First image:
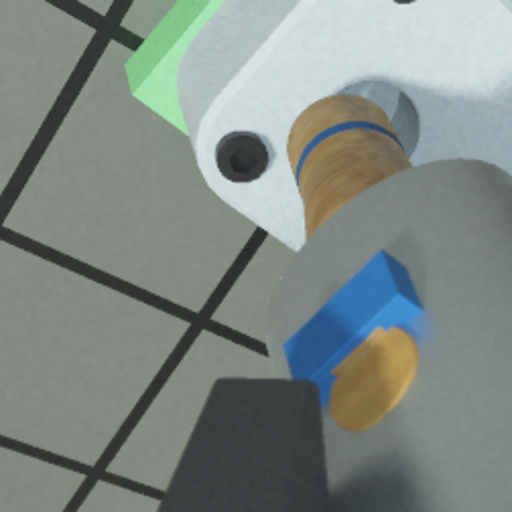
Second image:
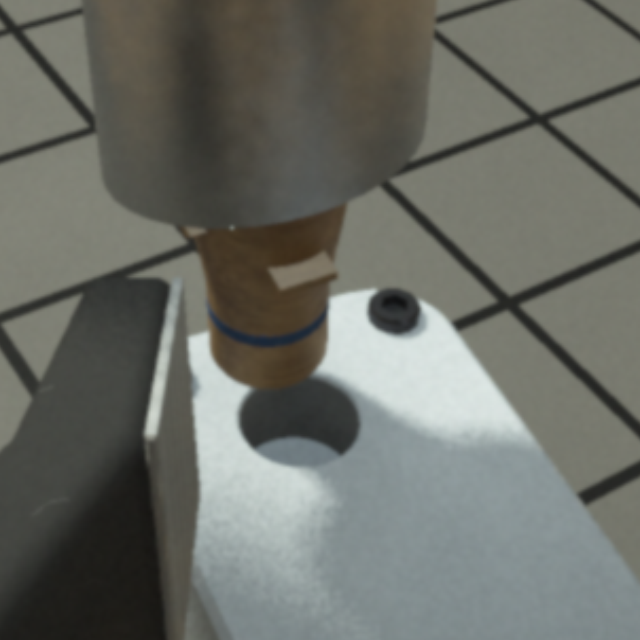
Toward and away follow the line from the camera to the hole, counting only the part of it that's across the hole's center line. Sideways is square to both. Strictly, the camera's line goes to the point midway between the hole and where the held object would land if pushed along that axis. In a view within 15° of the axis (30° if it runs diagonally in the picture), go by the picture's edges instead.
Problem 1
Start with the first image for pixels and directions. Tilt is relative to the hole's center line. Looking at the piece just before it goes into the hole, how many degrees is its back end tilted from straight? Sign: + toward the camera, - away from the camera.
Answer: -2.5°
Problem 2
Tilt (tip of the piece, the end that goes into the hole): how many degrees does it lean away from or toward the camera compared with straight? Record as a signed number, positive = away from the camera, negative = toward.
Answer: -2.5°
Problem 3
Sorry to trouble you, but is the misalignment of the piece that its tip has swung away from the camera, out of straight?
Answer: No
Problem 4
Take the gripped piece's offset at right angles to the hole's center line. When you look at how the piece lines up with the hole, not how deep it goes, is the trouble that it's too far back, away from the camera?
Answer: No
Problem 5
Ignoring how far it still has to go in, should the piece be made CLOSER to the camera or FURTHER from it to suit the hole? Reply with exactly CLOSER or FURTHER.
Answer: FURTHER
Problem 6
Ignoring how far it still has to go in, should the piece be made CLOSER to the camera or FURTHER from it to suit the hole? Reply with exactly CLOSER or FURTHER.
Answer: FURTHER
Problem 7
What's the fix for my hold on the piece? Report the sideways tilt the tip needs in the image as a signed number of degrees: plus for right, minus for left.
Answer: -2.5°
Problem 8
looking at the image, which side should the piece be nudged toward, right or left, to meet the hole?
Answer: right
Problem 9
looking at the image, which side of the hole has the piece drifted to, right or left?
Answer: left
